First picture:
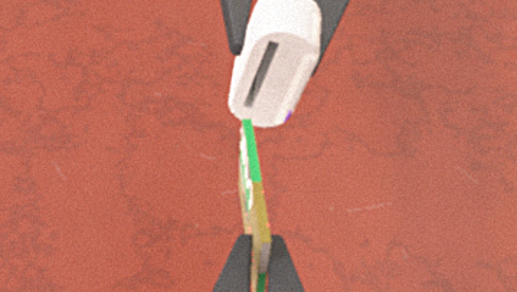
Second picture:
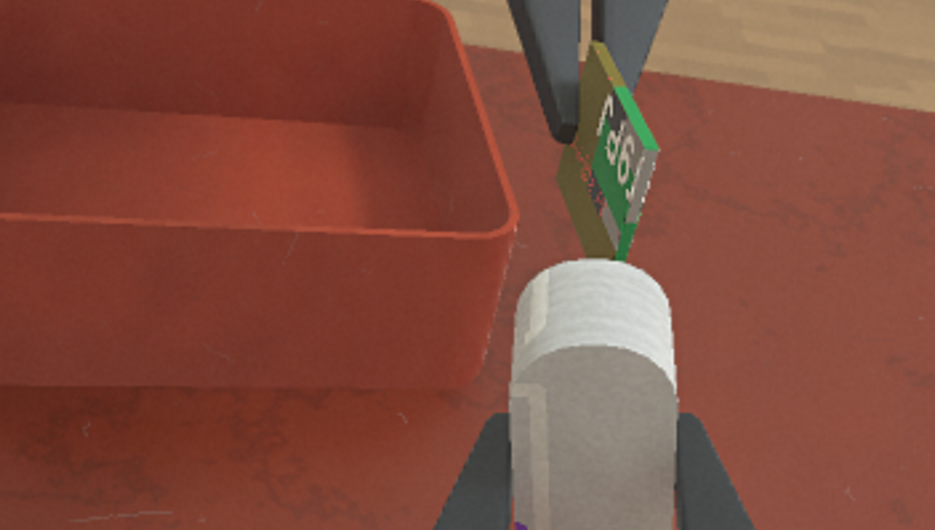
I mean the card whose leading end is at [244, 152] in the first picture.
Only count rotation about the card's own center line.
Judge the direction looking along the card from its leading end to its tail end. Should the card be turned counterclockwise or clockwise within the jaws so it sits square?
clockwise
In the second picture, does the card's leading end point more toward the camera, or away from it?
toward
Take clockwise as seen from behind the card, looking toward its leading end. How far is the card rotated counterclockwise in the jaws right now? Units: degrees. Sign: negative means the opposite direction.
-2
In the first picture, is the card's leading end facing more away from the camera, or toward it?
away
